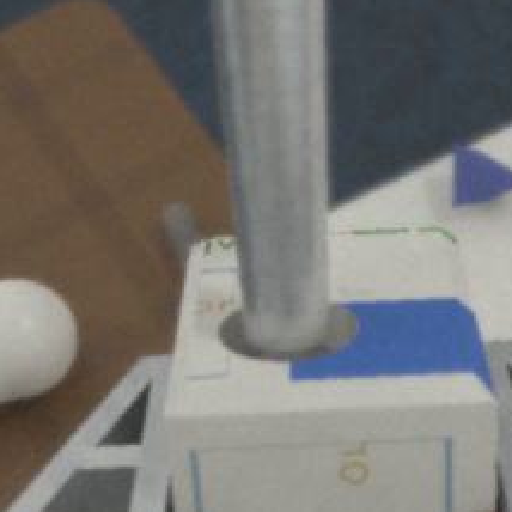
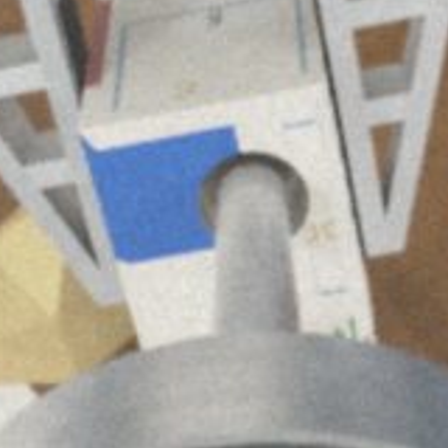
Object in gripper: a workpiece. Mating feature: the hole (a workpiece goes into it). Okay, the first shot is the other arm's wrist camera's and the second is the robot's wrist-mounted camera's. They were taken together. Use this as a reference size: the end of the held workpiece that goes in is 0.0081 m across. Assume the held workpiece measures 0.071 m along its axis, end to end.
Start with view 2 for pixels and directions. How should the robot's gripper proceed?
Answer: It's lined up and straight, so slide it straight in.
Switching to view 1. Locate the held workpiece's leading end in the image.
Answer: [287, 332]
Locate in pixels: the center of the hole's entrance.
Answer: [288, 328]
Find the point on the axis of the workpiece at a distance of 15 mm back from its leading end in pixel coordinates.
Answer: [275, 144]
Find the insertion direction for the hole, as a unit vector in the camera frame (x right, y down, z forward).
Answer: [0.03, 0.87, 0.49]
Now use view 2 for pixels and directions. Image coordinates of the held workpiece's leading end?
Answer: [252, 195]
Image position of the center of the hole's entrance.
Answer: [253, 202]
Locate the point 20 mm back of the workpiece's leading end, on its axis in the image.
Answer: [255, 303]
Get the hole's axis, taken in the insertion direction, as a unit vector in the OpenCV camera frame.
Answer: [-0.05, -0.60, 0.80]
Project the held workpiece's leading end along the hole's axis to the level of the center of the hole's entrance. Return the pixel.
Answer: [252, 194]
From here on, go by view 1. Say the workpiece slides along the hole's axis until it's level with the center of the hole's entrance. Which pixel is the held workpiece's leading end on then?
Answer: [287, 333]
